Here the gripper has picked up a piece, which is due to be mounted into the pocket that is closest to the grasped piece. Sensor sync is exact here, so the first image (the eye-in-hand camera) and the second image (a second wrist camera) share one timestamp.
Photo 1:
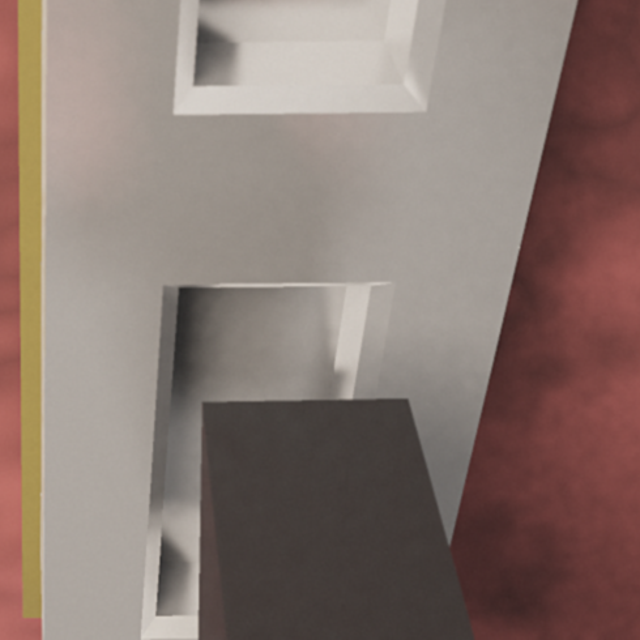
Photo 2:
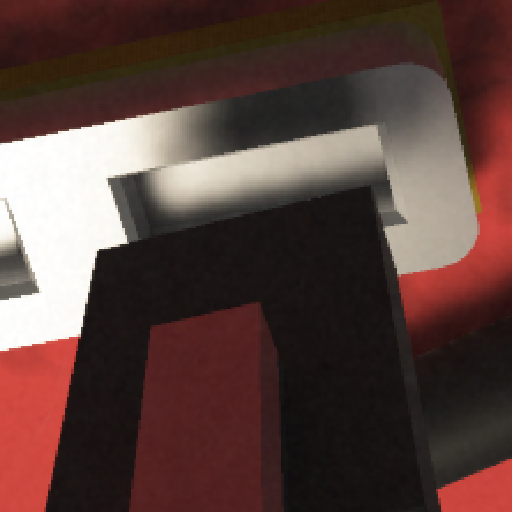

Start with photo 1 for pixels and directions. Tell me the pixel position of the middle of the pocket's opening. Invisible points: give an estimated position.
(256, 477)
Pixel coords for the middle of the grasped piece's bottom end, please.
(291, 581)
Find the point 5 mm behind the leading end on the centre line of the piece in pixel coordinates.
(300, 638)
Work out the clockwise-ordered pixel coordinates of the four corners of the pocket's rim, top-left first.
(180, 299), (374, 297), (319, 627), (156, 629)
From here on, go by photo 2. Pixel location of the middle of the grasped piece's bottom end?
(246, 257)
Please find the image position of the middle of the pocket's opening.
(258, 200)
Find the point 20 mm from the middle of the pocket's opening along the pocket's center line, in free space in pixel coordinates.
(257, 310)
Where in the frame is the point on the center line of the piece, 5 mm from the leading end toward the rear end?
(246, 287)
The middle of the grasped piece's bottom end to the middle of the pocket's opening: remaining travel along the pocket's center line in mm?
12 mm
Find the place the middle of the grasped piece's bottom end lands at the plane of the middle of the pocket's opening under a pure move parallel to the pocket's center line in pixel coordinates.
(247, 197)
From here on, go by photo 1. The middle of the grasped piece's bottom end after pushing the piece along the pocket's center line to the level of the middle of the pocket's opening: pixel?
(267, 465)
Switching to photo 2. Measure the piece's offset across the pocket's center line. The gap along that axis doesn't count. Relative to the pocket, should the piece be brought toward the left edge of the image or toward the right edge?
It should be brought toward the right edge.
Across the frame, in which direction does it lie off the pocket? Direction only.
left
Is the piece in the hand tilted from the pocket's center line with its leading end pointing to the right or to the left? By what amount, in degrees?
left, 1 degree
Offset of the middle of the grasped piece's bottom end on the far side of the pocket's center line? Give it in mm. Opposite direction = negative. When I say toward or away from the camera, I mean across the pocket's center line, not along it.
0
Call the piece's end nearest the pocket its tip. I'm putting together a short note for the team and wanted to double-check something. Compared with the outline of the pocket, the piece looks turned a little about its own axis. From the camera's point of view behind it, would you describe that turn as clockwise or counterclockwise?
Counterclockwise
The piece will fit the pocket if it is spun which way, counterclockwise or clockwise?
clockwise
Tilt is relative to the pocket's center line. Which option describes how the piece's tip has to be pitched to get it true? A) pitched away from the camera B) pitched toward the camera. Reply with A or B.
A
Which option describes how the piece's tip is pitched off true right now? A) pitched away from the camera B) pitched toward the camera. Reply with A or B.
B
